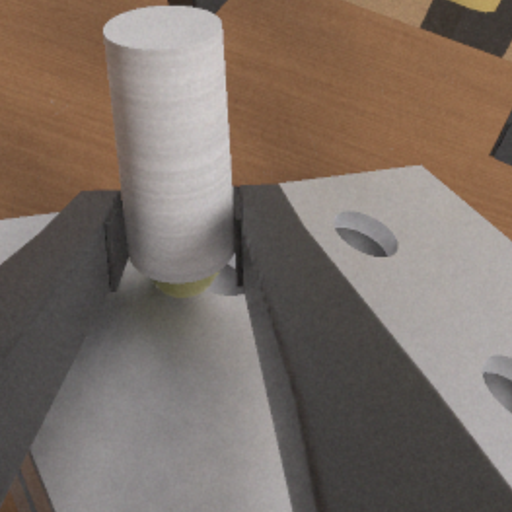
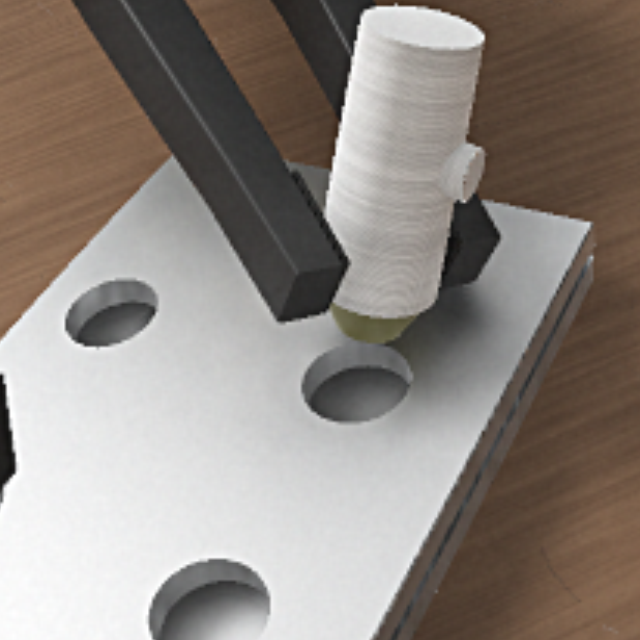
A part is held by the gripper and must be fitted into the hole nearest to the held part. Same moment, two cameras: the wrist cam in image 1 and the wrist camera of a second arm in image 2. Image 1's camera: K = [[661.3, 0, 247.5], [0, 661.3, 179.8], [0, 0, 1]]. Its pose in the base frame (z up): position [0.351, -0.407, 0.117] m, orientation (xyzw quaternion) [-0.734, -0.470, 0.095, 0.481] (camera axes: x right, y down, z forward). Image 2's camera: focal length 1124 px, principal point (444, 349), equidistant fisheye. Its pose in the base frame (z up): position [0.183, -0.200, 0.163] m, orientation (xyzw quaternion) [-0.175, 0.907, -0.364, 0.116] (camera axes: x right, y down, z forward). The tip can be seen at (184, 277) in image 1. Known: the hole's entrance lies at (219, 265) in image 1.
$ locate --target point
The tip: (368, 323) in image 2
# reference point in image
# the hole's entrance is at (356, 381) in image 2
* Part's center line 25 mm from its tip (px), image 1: (176, 186)
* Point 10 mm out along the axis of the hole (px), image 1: (231, 233)
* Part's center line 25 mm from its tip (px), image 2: (389, 206)
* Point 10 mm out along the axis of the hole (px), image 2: (348, 342)
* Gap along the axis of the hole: 2.2 mm
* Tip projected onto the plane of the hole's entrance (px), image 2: (370, 332)
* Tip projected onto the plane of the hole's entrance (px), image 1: (182, 284)
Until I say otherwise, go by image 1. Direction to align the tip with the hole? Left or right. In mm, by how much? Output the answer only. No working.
6.4 mm right
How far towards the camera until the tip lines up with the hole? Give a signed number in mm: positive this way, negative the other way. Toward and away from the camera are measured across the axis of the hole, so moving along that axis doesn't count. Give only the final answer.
-11.0
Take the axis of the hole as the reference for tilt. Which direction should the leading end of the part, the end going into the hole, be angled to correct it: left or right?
left
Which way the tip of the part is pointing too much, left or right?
It points too much to the right.
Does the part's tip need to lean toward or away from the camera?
It needs to lean toward the camera.
